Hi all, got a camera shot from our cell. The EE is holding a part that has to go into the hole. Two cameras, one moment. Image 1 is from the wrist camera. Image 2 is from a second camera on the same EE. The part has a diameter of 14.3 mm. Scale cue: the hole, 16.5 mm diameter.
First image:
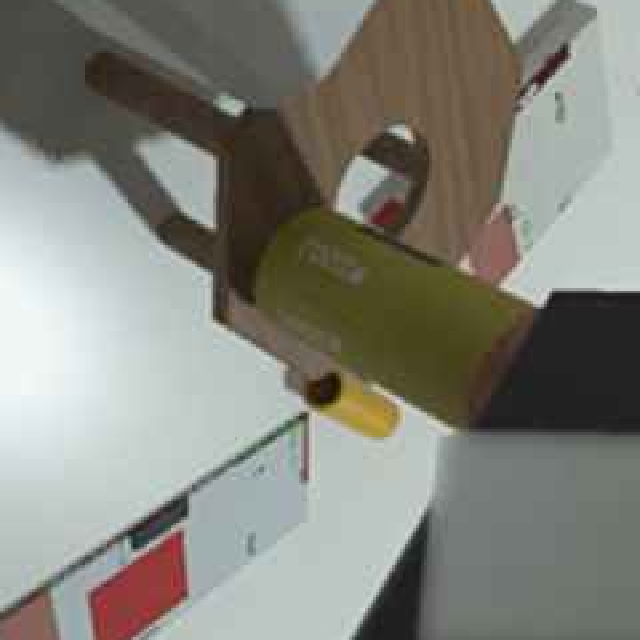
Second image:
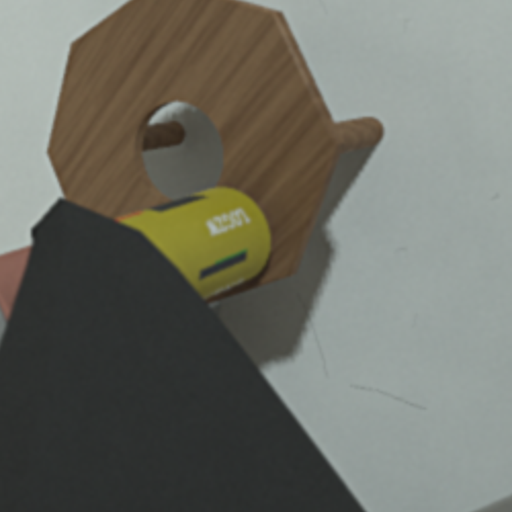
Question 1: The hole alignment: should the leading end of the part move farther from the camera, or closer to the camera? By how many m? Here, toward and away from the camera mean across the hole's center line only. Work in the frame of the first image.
Farther, 0.0093 m
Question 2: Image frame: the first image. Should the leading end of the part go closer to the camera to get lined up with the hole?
No
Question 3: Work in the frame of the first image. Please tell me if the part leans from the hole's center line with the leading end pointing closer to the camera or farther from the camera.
Farther
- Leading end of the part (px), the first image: (304, 267)
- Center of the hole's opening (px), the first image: (384, 192)
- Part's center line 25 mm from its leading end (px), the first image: (481, 360)
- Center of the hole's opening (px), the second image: (176, 154)
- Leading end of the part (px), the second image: (228, 234)
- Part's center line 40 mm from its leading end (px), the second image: (35, 307)
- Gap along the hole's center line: 0.0020 m
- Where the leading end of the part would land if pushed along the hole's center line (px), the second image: (235, 231)
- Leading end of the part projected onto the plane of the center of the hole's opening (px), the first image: (290, 260)
